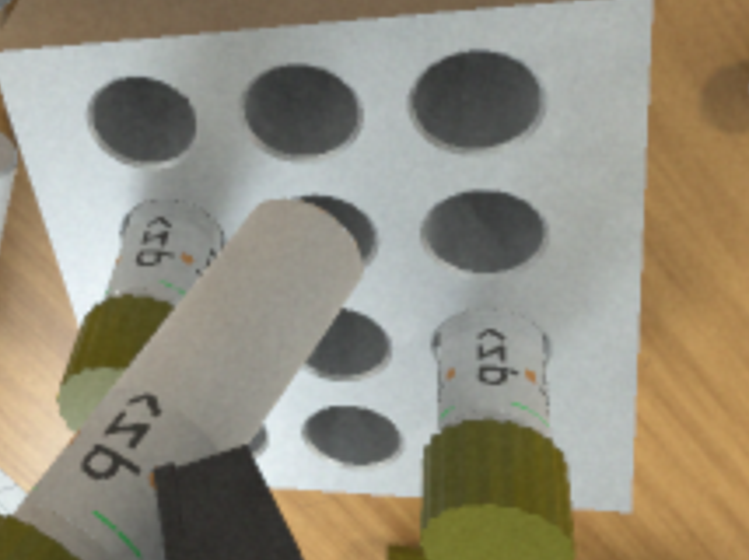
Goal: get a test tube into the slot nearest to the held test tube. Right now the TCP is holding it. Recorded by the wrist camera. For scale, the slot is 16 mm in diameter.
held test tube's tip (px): x=308, y=241
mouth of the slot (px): x=299, y=114
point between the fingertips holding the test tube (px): x=56, y=551
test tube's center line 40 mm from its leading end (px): x=125, y=490
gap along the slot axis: 28.3 mm
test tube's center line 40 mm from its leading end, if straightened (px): x=268, y=513
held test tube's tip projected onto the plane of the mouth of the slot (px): x=328, y=109
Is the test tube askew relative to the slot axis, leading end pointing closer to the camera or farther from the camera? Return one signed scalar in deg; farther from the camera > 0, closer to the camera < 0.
-10
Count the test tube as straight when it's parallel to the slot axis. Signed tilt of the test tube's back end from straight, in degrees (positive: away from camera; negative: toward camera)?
+10°
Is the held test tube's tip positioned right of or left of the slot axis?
right
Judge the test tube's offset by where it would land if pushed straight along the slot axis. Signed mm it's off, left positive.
-3.7 mm
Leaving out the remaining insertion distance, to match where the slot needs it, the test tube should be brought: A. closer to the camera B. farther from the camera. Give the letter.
B
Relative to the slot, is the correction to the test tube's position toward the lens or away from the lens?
Away from the lens
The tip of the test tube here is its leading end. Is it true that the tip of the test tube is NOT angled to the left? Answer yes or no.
yes
